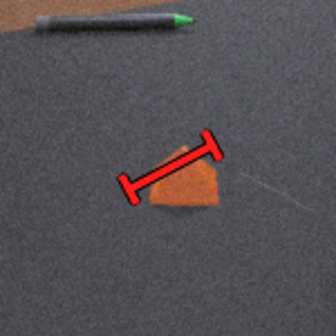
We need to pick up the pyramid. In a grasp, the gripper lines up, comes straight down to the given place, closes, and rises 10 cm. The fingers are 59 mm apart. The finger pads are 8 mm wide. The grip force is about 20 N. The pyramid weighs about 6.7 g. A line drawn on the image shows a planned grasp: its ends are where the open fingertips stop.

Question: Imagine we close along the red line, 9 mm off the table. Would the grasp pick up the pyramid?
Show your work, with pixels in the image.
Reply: Open fingertips: (129, 189) and (212, 145)
Way in: clear.
The fingers overlap it by 10 mm from their tips.
They meet a corner or a slope.
That's too steep for friction to hold.
Answer: No.
